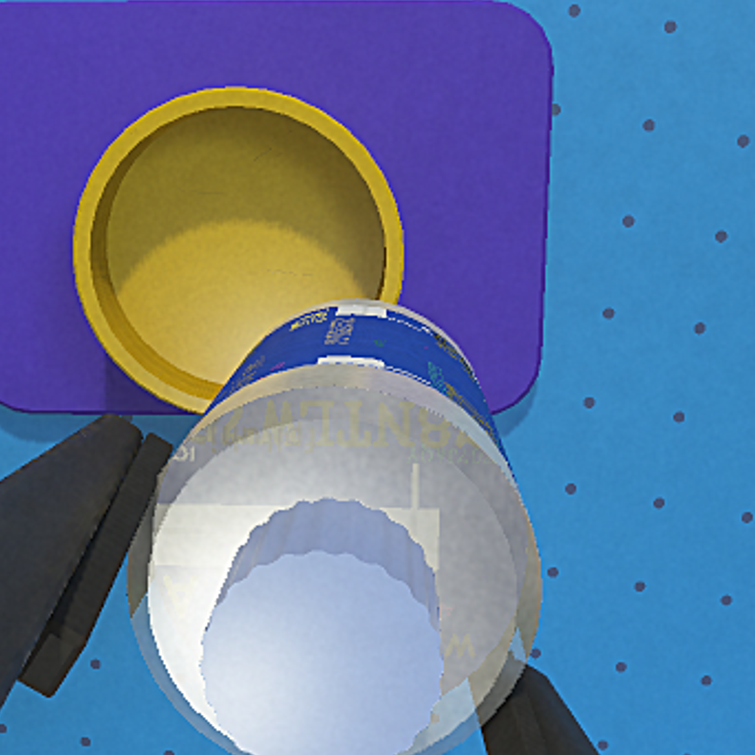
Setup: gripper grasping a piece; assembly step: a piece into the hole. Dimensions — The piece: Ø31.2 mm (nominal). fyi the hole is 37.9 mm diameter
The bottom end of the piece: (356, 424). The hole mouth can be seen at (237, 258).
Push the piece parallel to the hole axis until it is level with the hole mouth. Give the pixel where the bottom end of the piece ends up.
(356, 404)
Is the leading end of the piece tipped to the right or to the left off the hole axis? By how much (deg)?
right, 2 degrees
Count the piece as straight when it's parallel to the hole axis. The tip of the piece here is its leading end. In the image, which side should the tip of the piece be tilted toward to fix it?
Left
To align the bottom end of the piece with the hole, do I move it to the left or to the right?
left
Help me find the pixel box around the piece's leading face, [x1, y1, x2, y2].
[246, 314, 467, 530]
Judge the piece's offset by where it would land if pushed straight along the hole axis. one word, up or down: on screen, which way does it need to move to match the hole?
up
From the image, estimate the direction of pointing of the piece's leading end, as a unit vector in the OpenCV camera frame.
[0.06, -0.20, 0.98]
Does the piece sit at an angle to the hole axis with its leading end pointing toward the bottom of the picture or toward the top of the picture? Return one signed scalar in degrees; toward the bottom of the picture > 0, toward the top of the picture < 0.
1
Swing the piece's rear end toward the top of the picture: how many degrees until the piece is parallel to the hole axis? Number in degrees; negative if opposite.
-1
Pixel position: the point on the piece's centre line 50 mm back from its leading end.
(336, 558)
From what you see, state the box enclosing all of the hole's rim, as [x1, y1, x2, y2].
[90, 107, 385, 402]
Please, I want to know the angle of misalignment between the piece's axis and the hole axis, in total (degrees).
2 degrees
